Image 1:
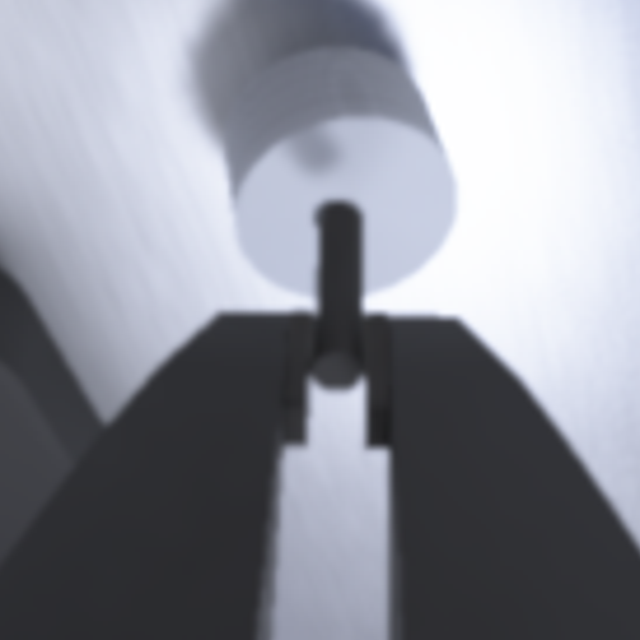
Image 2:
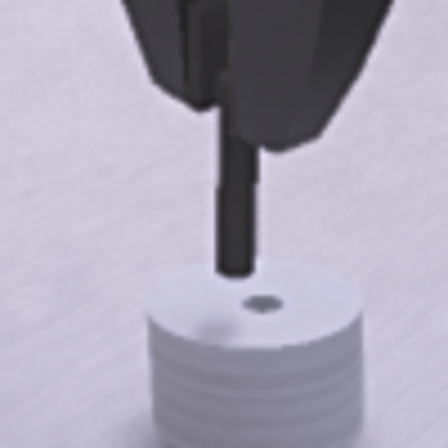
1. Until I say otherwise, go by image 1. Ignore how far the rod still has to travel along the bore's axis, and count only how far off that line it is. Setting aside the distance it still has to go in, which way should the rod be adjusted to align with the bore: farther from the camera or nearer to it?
Farther
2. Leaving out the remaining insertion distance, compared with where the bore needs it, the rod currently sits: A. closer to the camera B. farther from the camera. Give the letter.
A
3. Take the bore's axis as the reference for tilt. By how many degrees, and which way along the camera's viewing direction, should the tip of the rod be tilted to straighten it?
5.8° toward the camera
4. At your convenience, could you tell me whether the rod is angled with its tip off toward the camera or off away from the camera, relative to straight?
Away
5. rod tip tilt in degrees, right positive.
8.5
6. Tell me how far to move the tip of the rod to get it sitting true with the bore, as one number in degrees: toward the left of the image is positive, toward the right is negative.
8.5°
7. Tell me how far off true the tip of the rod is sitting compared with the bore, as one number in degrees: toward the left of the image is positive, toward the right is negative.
-8.5°
